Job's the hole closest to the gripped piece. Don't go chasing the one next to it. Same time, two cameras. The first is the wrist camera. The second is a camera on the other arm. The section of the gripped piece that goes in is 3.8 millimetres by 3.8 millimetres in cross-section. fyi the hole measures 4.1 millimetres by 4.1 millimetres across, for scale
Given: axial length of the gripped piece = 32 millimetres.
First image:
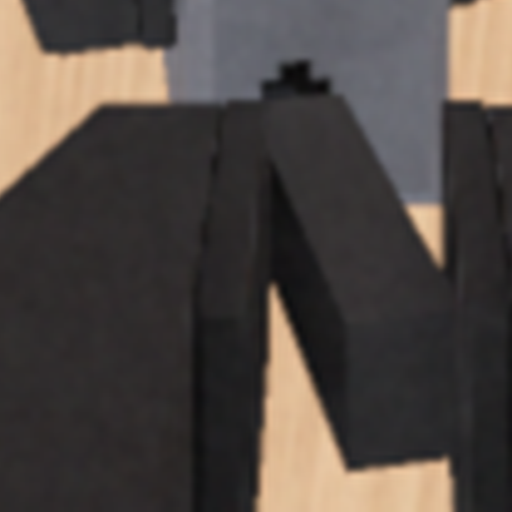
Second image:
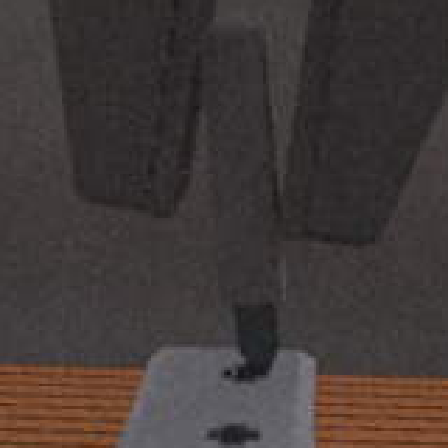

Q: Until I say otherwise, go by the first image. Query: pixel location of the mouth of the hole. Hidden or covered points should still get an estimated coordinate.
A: [295, 97]
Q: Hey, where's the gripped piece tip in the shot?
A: [270, 106]
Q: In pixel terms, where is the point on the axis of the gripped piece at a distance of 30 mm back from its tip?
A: [397, 373]
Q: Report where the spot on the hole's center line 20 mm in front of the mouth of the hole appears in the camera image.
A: [343, 252]
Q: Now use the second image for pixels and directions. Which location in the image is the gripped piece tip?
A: [261, 370]
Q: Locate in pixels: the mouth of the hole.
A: [244, 373]
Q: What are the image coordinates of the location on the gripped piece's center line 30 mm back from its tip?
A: [232, 42]
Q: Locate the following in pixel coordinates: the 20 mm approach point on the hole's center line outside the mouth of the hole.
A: [243, 156]
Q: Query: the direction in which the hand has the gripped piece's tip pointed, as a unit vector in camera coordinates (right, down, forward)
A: [0.09, 0.99, 0.06]
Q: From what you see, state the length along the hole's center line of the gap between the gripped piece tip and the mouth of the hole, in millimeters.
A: 0 mm
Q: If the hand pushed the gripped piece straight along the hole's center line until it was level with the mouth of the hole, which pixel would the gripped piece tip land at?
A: [261, 372]
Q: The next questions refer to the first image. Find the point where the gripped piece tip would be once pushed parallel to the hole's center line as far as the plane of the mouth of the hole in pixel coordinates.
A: [270, 104]
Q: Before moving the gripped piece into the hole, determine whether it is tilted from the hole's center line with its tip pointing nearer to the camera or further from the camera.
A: Nearer
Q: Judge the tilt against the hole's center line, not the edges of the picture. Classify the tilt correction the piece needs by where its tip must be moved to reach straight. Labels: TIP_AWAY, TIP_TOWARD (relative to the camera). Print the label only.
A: TIP_AWAY
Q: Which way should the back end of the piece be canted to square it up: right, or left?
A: It should be canted left.
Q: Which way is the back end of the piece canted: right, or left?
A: It's canted right.
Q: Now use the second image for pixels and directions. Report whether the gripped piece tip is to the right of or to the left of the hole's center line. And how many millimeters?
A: Right, 2 mm
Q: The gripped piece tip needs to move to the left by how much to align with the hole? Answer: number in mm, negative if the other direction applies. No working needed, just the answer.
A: 2
